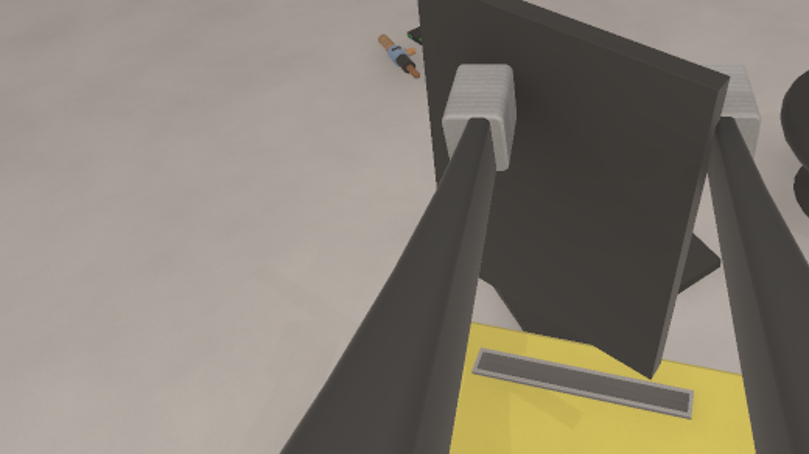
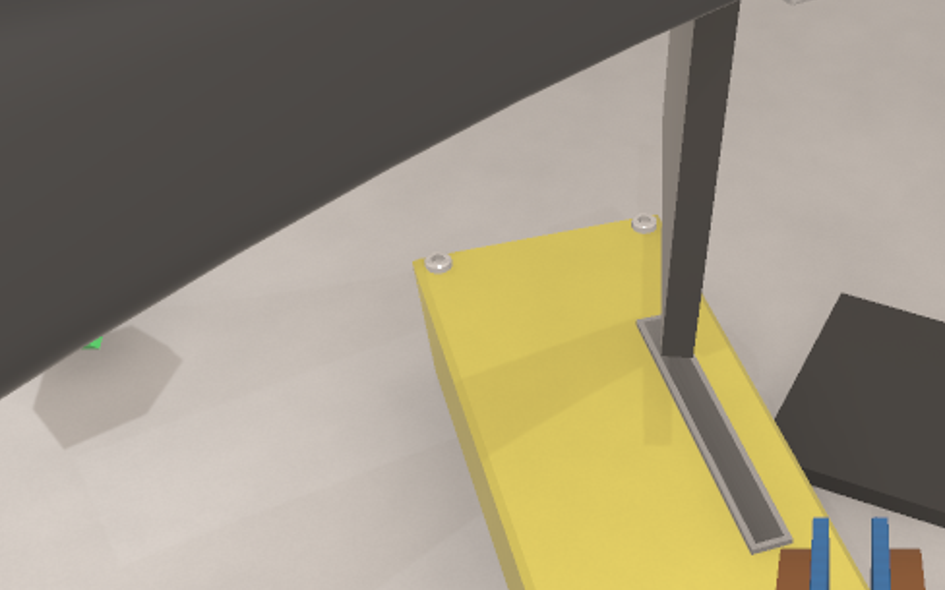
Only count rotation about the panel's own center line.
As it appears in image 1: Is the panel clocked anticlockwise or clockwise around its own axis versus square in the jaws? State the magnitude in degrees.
31° clockwise
